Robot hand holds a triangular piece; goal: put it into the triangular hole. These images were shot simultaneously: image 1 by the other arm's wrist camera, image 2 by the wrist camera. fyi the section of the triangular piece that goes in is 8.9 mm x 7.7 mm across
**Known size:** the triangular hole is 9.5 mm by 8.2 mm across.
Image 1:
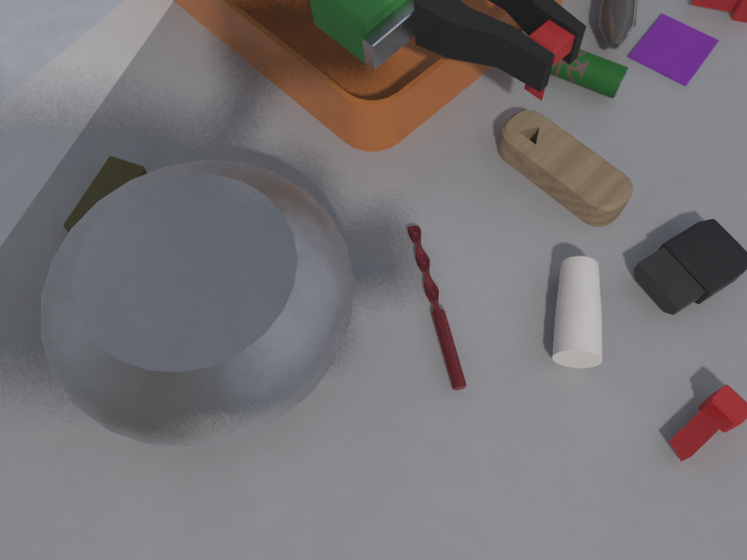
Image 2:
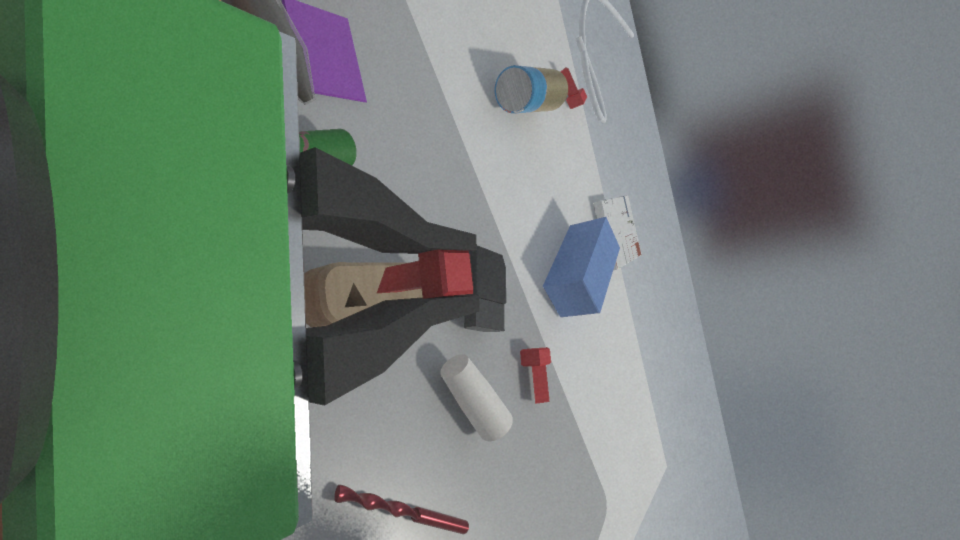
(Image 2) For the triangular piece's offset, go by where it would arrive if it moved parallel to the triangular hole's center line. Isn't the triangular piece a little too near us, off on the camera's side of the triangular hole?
Yes

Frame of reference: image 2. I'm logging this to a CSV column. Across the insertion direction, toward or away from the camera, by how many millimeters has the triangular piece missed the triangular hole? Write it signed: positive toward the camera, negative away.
4

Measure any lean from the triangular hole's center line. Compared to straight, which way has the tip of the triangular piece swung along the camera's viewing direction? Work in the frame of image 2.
Away from the camera

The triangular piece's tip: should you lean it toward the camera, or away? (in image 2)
toward
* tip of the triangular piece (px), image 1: (537, 91)
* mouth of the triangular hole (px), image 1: (531, 134)
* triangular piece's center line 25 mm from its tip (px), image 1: (549, 42)
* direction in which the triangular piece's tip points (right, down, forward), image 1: [0.04, 0.45, 0.89]
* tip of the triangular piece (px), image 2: (387, 284)
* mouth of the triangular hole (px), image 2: (355, 298)
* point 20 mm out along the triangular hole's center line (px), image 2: (395, 290)
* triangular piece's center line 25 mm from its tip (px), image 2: (448, 273)
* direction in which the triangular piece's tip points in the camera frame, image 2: [-0.77, 0.13, 0.62]
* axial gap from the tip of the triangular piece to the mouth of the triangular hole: 21 mm
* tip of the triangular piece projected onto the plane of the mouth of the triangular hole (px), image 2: (344, 293)
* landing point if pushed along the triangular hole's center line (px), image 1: (526, 126)
